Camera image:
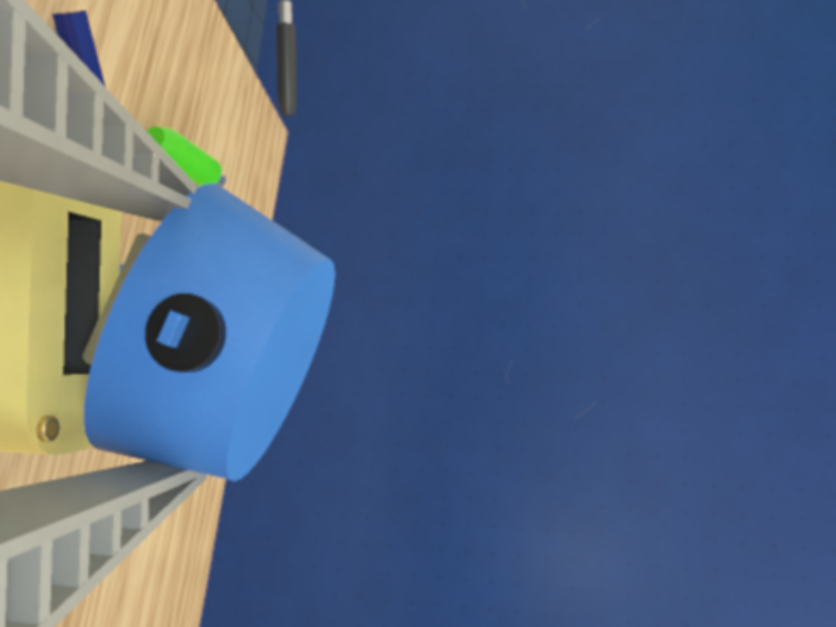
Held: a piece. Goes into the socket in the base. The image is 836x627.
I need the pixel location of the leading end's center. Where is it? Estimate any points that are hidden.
(118, 297)
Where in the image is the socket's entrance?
(83, 294)
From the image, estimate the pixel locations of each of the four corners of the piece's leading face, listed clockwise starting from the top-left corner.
(137, 233), (153, 241), (100, 359), (82, 356)
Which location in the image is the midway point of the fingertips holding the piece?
(182, 340)
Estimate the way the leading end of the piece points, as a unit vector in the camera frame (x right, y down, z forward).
[-0.91, -0.37, 0.18]
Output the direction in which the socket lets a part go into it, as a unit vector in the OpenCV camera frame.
[-0.98, -0.02, 0.20]
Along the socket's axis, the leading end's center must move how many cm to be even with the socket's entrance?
0.60 cm
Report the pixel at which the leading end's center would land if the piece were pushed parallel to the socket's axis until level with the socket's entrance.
(92, 297)
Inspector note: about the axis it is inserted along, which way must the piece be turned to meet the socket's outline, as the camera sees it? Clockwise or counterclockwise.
counterclockwise
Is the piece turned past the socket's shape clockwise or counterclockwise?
clockwise
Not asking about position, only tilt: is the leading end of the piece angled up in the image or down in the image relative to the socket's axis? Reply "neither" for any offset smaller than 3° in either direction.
Up
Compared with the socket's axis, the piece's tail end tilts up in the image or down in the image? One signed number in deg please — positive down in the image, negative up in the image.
21
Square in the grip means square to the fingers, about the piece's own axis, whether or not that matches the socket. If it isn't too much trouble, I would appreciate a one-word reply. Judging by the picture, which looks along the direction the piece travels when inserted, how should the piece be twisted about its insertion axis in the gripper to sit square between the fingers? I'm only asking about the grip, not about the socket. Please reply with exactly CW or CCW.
CCW
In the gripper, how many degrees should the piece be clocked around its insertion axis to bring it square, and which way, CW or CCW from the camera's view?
6° CCW
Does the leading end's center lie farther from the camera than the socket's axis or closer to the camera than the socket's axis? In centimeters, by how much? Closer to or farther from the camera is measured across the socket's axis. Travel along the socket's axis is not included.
Farther, 0.30 cm
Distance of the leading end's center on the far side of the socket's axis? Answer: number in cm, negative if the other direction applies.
0.30
